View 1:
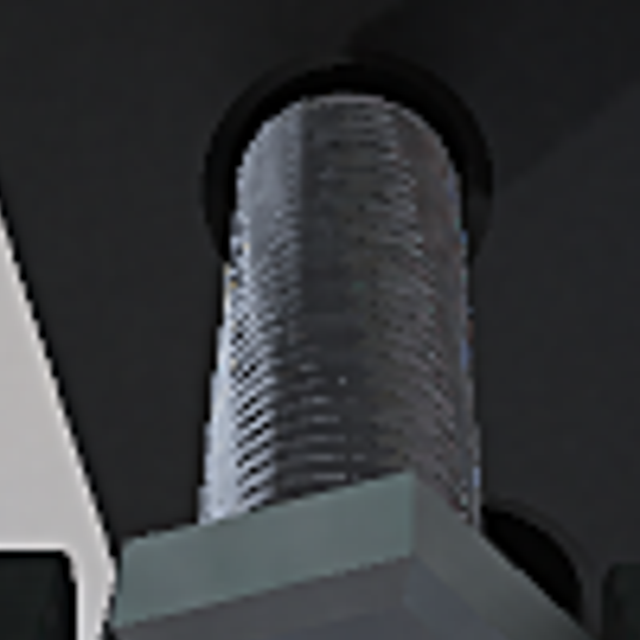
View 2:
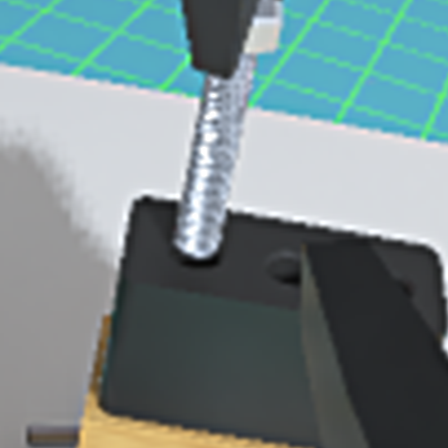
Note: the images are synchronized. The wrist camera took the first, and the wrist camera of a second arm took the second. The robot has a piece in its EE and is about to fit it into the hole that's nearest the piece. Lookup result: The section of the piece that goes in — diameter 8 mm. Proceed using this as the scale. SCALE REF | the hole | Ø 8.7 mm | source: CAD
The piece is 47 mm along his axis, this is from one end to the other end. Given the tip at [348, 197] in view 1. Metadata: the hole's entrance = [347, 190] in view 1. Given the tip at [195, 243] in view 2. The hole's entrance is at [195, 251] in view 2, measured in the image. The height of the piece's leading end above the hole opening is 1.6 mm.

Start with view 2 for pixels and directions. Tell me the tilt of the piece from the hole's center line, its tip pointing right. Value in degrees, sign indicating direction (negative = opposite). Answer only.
0

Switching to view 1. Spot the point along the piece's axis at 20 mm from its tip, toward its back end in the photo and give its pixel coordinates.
[343, 408]

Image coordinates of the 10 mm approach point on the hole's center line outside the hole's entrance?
[346, 285]

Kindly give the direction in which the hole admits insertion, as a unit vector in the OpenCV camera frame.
[0.03, -0.44, 0.90]

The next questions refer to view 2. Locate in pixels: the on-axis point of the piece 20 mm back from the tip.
[215, 147]

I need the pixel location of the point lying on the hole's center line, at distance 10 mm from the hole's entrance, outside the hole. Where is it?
[205, 204]

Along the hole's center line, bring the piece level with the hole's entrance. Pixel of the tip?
[194, 251]

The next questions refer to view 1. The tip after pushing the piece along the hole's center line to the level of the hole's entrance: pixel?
[348, 182]

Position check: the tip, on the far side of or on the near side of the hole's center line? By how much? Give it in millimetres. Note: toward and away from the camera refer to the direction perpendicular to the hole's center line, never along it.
0.3 mm to the near side

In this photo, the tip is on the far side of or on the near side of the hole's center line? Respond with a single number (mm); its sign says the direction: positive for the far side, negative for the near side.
-0.3
